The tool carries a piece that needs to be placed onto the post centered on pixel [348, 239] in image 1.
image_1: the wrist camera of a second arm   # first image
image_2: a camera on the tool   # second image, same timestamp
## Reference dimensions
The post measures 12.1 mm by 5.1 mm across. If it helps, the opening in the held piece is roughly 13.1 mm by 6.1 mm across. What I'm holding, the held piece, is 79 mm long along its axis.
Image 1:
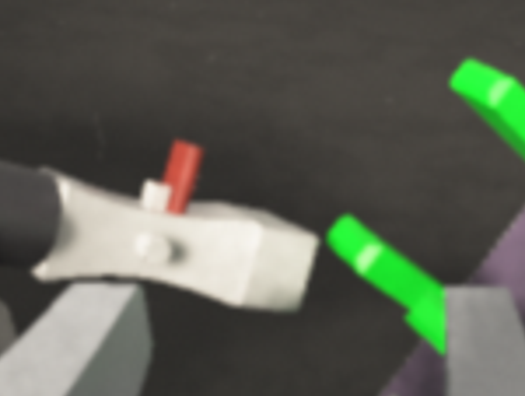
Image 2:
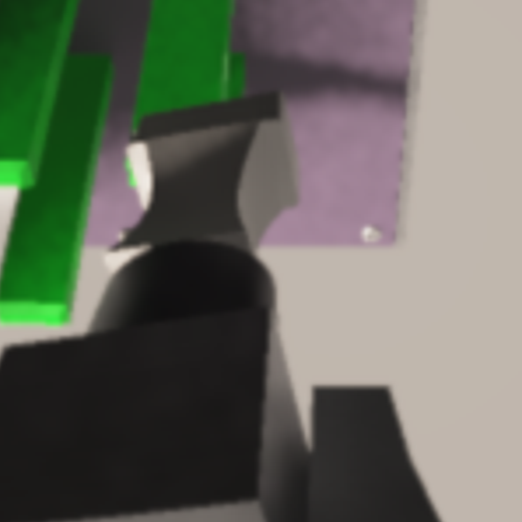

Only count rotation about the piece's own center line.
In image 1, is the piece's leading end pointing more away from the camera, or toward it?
Away

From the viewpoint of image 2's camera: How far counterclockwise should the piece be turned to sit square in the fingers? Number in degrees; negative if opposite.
-11

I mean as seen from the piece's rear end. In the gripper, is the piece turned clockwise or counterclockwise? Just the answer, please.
Counterclockwise

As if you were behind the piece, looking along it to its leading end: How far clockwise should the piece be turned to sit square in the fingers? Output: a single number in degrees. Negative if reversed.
11

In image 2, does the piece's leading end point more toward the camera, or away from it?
Away

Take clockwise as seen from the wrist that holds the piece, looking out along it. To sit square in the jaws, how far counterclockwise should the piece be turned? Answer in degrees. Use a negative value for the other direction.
-11
